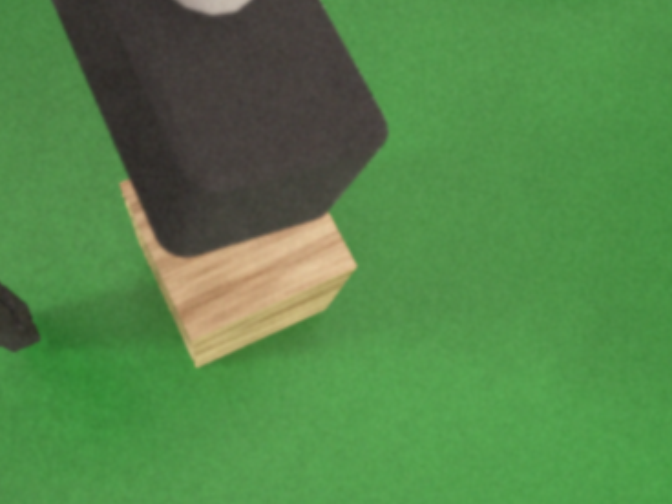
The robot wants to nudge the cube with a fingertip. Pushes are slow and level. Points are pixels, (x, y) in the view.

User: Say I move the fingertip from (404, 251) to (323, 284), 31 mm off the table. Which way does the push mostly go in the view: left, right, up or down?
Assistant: left

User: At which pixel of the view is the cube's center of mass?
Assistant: (233, 252)

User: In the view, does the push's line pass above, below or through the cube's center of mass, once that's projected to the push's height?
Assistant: Below it

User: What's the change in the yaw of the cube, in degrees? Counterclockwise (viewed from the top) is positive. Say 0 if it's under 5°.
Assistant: -11
